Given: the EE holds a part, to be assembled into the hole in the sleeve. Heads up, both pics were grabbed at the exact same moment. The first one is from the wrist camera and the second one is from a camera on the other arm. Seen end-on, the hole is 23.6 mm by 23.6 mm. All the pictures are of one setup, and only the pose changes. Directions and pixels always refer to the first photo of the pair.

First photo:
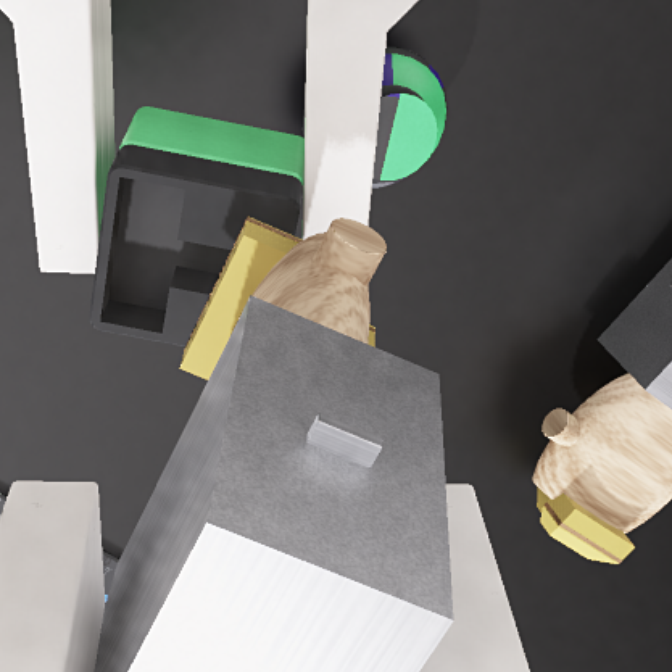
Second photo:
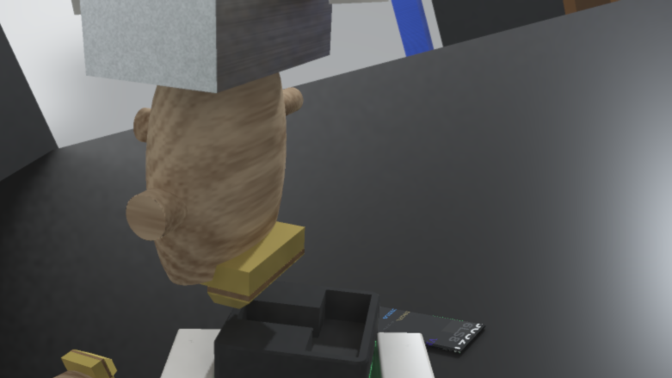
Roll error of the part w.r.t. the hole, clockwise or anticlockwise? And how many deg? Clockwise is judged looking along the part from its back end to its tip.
13 deg clockwise
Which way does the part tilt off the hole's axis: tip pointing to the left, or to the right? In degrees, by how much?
0 deg
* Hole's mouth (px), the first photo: (191, 267)
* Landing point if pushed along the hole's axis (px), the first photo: (295, 283)
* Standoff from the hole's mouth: 5 mm

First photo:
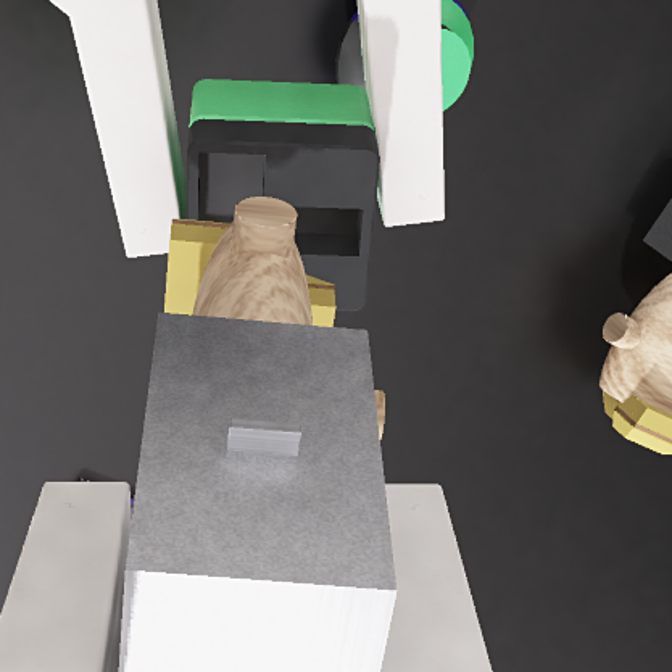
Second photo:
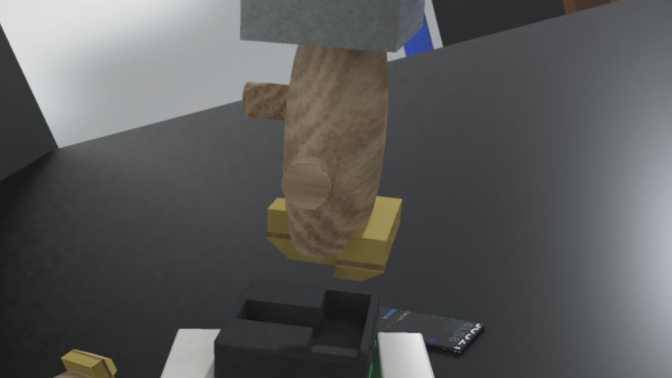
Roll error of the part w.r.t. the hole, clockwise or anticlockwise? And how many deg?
3 deg clockwise
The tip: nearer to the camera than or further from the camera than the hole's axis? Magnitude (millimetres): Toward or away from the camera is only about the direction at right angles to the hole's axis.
2 mm further
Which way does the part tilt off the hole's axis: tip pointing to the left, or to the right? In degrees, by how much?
1 deg right
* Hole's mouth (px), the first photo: (279, 230)
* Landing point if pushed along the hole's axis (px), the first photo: (249, 243)
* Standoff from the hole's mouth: 11 mm

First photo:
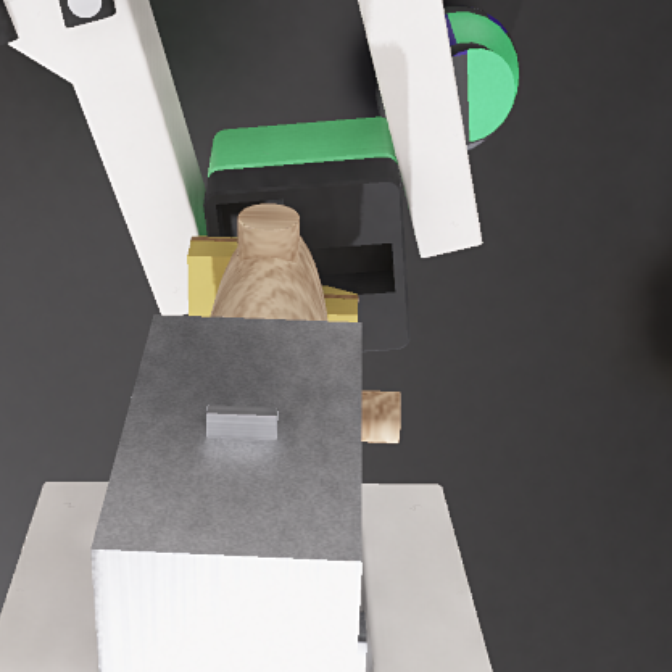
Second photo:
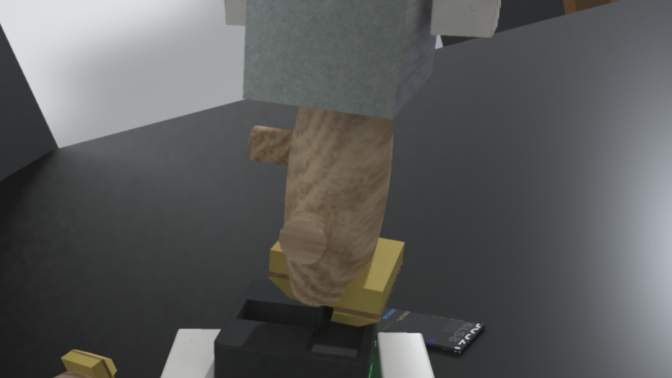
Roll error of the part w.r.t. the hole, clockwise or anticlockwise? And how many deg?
6 deg clockwise
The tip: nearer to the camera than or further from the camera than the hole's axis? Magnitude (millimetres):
2 mm further
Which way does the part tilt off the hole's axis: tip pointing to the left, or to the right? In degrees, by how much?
2 deg right
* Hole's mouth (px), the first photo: (309, 274)
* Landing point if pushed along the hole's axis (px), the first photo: (277, 287)
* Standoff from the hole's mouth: 3 mm

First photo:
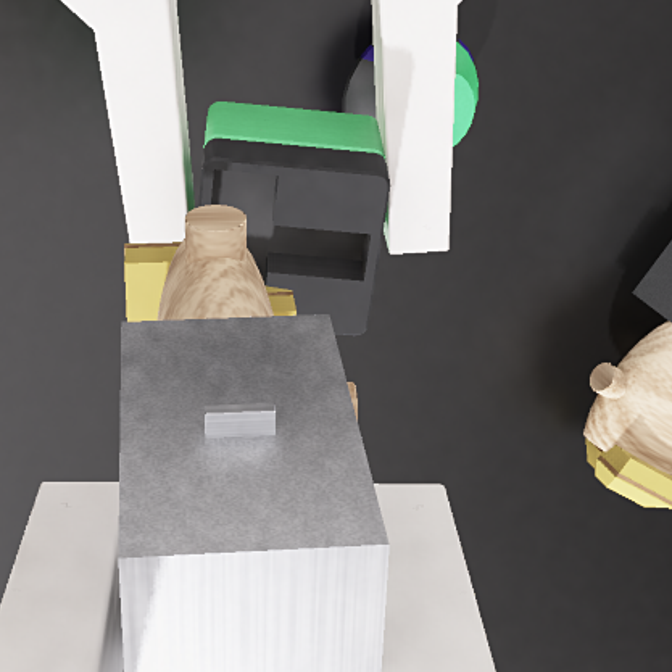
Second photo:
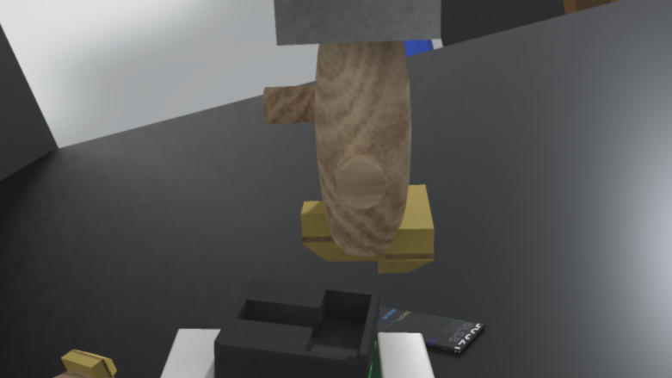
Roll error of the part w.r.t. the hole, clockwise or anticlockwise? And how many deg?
5 deg anticlockwise
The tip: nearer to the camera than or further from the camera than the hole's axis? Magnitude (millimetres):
2 mm further
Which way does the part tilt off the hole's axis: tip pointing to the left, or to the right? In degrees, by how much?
5 deg left
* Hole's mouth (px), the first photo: (287, 250)
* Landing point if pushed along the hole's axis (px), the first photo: (212, 258)
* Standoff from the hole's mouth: 12 mm

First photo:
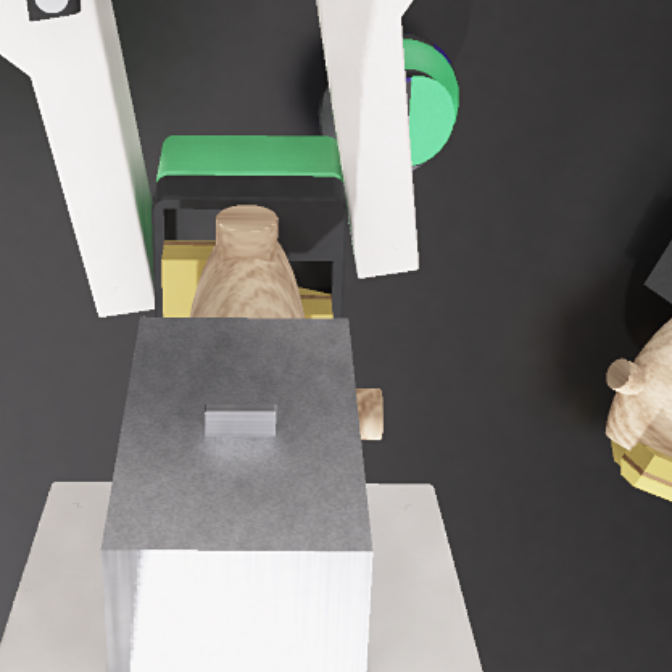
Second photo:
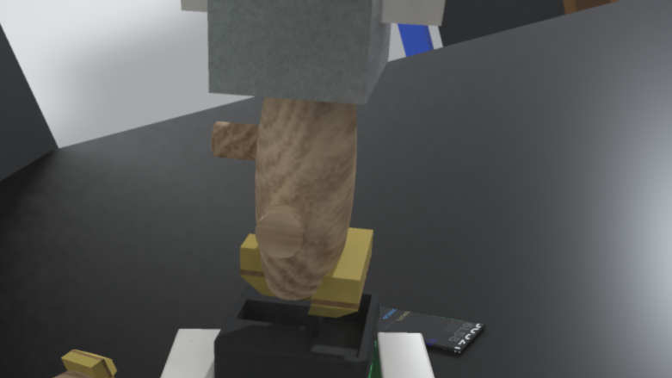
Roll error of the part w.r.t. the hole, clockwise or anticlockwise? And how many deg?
0 deg
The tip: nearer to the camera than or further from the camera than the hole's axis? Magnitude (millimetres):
0 mm
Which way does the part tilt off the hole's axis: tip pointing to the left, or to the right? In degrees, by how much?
0 deg
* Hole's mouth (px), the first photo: (249, 284)
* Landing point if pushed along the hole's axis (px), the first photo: (249, 284)
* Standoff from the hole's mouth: 4 mm
